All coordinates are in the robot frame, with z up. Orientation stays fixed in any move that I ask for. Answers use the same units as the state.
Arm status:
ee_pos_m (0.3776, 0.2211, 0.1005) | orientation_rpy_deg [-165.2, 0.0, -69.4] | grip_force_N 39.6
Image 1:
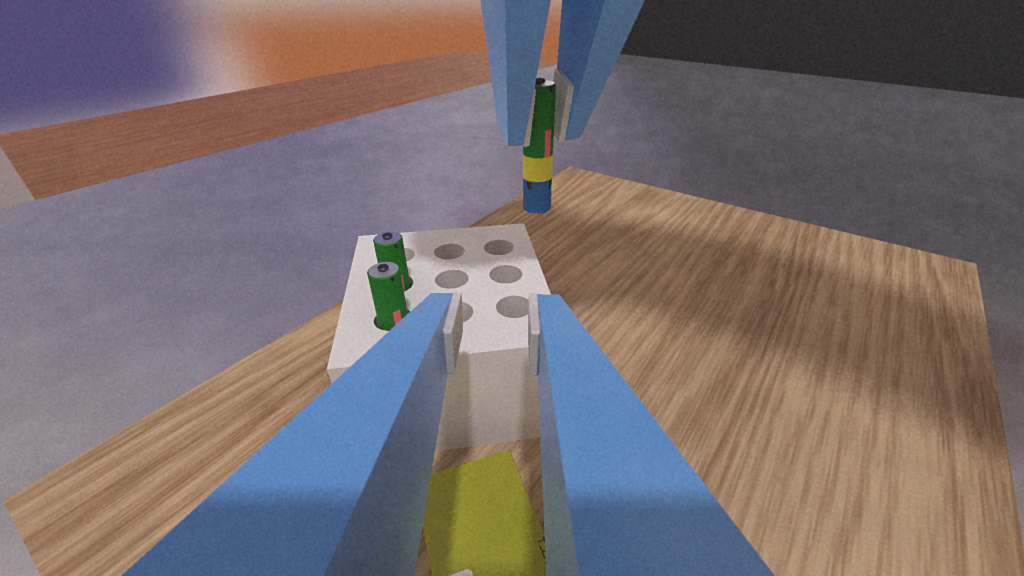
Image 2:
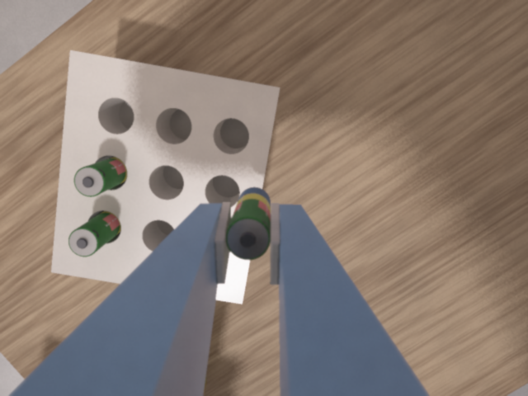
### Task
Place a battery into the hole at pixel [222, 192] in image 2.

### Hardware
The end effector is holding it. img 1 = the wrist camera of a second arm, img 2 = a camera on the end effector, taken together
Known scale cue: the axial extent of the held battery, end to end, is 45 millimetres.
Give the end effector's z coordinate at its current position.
0.1005
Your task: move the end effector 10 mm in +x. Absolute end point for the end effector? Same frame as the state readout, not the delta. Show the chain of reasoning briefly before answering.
Now at (0.3776, 0.2211, 0.1005)
Move by (0.0100, 0.0000, 0.0000)
x: 0.3776 + 0.0100 = 0.3876
y: 0.2211 + 0.0000 = 0.2211
z: 0.1005 + 0.0000 = 0.1005
Final answer: (0.3876, 0.2211, 0.1005)
